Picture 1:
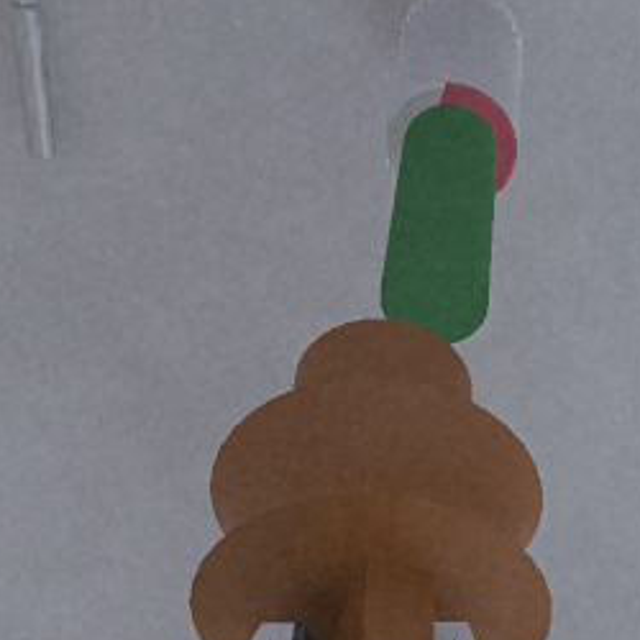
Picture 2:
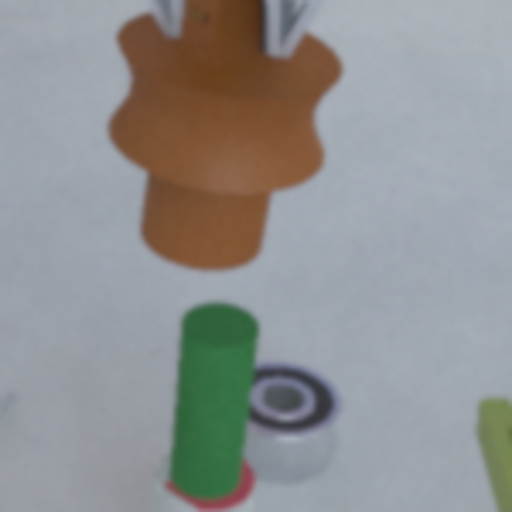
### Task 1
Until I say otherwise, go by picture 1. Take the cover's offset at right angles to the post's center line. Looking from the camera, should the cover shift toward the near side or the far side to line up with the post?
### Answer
Near side
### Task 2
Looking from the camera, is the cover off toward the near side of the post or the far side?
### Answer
Far side
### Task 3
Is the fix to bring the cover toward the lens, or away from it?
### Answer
Toward the lens, 1.3 mm.
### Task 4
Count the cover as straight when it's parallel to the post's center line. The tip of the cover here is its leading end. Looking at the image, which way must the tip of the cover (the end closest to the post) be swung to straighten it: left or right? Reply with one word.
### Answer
right
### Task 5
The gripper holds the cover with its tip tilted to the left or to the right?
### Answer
The tip is tilted to the left.
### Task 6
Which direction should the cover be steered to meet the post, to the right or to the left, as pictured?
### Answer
It should be steered to the right.
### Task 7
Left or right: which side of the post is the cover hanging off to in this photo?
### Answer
left
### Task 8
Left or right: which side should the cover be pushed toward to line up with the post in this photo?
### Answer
right
